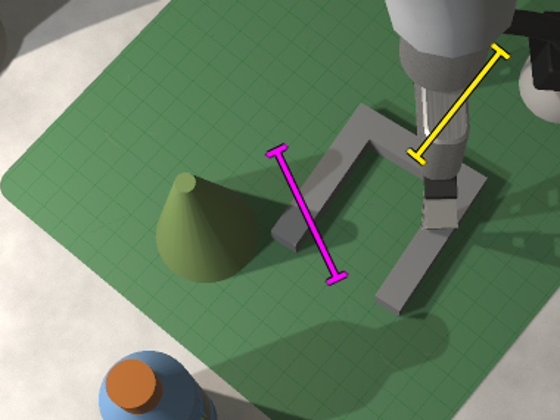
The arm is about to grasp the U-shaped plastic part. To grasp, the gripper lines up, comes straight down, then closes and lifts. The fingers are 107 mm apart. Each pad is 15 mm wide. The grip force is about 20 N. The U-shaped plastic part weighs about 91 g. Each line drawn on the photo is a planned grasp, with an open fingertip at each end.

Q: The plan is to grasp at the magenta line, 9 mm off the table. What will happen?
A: It's held firmly, and lifts cleanly.
